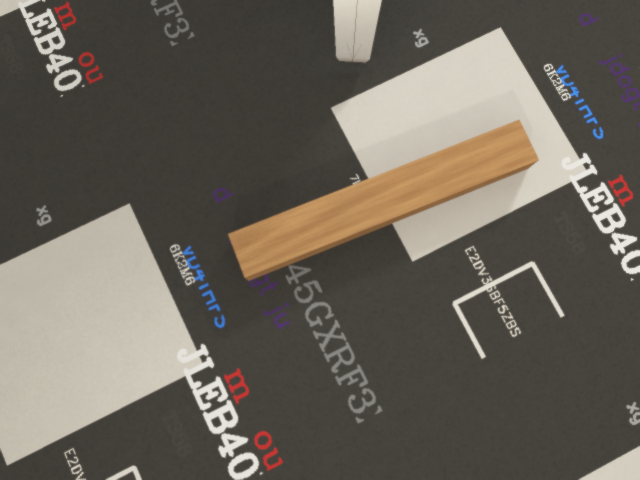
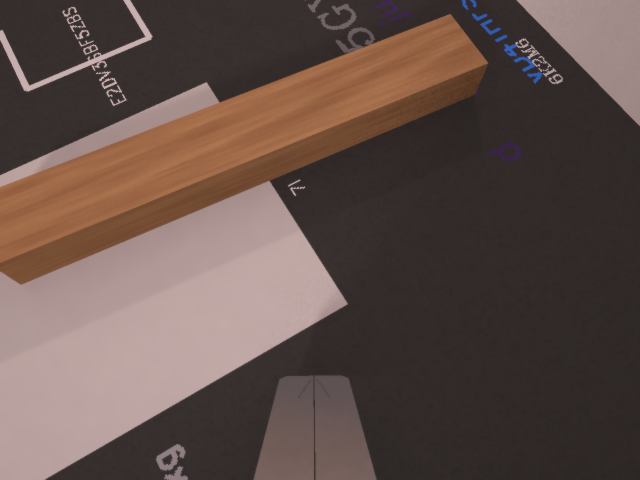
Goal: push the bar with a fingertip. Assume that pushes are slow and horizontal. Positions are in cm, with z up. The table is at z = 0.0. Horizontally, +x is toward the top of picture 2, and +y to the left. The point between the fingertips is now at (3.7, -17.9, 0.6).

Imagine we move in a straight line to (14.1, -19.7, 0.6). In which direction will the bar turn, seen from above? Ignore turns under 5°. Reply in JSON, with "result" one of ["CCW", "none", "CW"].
{"result": "CCW"}
